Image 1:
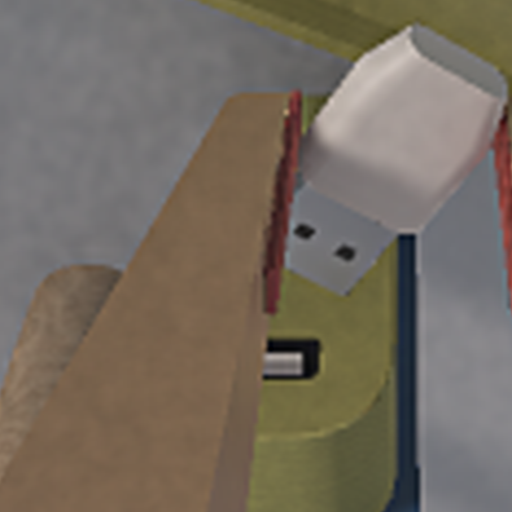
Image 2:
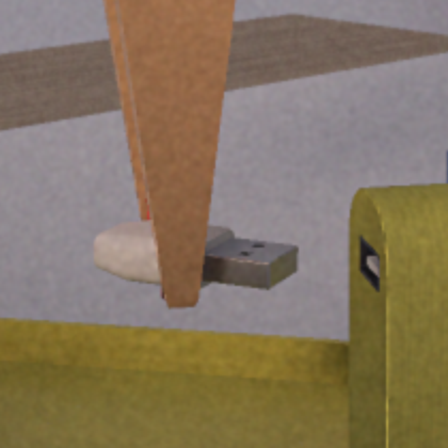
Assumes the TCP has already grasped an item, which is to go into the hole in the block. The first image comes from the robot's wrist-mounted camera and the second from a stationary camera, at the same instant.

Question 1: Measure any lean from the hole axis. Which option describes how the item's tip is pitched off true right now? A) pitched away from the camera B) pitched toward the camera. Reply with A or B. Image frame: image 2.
B
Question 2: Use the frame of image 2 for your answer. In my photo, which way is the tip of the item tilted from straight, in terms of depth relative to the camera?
Toward the camera
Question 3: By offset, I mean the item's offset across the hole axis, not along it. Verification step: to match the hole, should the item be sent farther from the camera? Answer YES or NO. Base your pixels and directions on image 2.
NO
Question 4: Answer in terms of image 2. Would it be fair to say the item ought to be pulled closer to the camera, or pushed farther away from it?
pulled
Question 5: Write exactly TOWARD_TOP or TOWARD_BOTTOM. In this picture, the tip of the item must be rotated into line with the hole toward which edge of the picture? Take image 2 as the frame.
TOWARD_TOP
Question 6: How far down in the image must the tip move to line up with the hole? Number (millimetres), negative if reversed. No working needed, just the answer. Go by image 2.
0.2
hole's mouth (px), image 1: (259, 358)
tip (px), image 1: (299, 261)
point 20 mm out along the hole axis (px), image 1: (246, 217)
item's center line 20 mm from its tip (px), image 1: (398, 137)
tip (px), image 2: (284, 267)
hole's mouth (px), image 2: (369, 263)
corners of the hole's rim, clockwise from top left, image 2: (360, 238), (378, 258), (378, 288), (360, 267)
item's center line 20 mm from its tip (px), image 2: (171, 252)
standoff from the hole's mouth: 12.8 mm
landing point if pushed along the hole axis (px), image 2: (361, 262)
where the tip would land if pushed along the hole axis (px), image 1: (305, 349)
